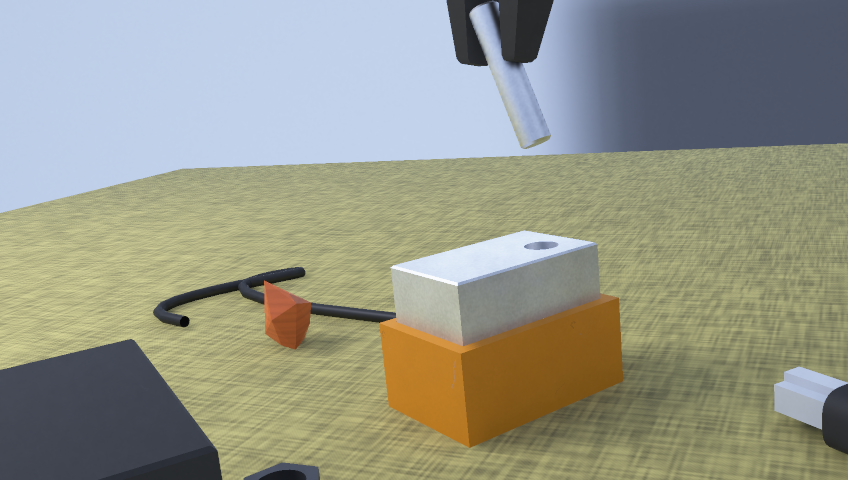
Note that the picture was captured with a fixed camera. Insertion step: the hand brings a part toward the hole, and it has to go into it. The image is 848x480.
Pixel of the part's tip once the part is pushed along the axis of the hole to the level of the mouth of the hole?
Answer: [543, 244]
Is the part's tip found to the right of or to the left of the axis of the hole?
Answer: right
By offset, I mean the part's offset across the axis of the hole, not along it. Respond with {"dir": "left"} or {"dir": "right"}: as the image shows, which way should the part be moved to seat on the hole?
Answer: {"dir": "left"}
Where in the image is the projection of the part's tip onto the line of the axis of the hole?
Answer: [534, 144]
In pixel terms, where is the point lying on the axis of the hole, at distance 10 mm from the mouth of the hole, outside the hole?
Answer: [538, 209]
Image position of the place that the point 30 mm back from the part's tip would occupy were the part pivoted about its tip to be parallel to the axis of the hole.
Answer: [528, 26]
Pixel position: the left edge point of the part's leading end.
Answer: [524, 149]
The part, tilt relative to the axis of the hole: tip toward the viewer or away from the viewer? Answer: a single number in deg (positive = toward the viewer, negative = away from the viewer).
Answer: 13.3
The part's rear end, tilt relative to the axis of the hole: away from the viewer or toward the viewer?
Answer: away
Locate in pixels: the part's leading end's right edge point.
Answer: [549, 138]
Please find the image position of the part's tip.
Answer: [536, 143]
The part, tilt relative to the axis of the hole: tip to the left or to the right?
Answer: right
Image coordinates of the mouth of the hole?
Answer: [541, 245]
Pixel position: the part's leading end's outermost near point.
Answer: [535, 142]
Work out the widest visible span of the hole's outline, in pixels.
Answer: 35 px
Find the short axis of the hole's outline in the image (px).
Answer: 8 px
